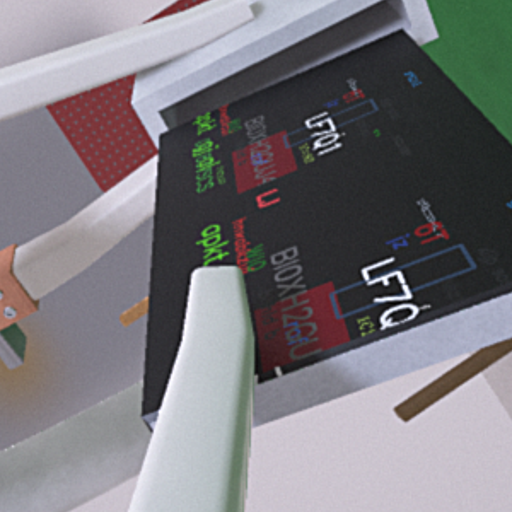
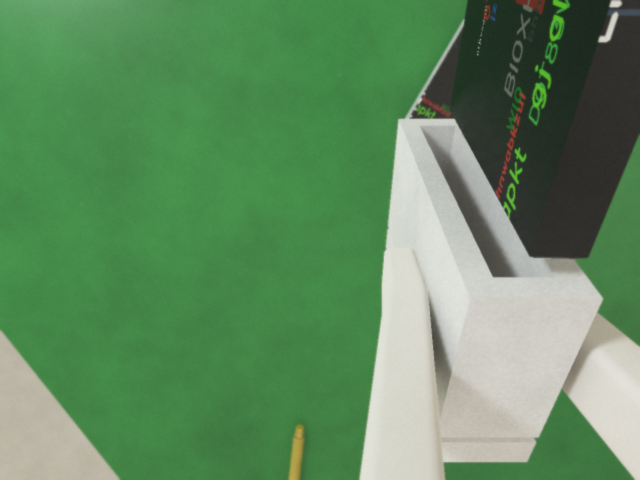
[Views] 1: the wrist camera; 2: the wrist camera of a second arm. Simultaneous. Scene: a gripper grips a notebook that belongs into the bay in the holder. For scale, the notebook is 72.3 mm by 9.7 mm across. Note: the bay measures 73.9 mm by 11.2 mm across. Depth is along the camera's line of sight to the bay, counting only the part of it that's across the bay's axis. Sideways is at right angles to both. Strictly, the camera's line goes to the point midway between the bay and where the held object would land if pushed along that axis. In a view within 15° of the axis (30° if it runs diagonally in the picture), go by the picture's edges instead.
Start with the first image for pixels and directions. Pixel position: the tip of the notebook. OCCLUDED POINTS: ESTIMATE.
(282, 96)
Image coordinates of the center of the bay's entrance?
(282, 70)
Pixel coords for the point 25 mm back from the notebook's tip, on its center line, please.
(293, 129)
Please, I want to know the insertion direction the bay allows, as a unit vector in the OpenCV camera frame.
[-0.03, -0.51, 0.86]
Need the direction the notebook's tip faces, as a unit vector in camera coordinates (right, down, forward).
[-0.03, -0.51, 0.86]
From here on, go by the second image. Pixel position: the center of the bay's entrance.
(469, 181)
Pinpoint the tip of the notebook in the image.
(498, 167)
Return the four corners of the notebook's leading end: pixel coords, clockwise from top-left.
(452, 114), (478, 115), (578, 261), (532, 260)
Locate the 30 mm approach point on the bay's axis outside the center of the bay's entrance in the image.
(495, 51)
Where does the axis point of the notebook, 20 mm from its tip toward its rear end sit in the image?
(519, 80)
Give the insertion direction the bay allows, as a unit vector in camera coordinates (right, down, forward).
[0.00, 0.82, 0.57]
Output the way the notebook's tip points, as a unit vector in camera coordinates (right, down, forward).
[0.00, 0.82, 0.57]
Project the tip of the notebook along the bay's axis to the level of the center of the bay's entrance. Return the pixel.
(493, 186)
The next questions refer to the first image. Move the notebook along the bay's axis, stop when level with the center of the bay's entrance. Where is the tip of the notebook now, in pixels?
(281, 90)
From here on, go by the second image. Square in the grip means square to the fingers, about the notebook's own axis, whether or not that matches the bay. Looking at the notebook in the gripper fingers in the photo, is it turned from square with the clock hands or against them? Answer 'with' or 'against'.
against
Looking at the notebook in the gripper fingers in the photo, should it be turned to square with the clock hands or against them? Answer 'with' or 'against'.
with
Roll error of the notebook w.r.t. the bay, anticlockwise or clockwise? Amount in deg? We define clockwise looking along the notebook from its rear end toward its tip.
3° clockwise
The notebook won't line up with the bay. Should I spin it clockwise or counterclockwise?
Spin it 3° counterclockwise.
